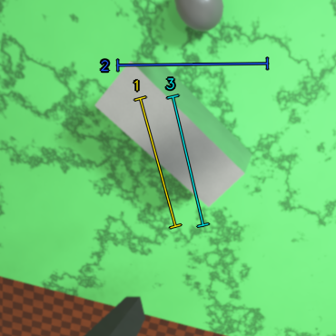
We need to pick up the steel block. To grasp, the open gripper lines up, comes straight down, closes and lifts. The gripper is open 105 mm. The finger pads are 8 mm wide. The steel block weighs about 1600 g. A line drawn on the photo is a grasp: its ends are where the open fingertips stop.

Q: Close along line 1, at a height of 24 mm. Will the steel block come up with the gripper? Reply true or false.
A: false
